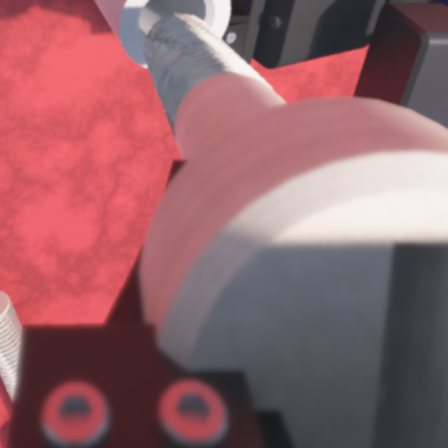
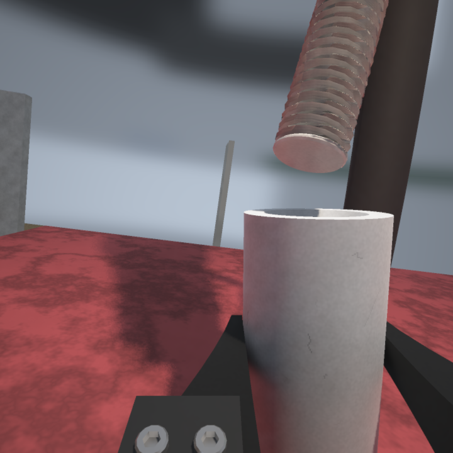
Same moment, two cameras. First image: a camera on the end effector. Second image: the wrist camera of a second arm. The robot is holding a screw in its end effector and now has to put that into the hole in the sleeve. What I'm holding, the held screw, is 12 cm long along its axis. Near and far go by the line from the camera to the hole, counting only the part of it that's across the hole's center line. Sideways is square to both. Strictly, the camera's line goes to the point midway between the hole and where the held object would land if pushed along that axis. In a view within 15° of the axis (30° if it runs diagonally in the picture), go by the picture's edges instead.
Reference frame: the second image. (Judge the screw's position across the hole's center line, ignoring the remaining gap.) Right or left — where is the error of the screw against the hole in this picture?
Left

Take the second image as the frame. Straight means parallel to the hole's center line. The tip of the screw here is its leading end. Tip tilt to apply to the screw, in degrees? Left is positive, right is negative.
-12°

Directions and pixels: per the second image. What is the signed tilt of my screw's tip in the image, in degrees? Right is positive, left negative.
-12°

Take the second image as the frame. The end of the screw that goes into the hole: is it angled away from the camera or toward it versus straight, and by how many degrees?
Toward the camera, 21°

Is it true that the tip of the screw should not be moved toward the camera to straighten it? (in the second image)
Yes

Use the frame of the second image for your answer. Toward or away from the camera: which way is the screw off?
Away from the camera

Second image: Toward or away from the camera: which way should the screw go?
Toward the camera

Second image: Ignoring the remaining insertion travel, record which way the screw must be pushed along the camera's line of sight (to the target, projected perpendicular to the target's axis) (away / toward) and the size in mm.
Toward, 4.5 mm
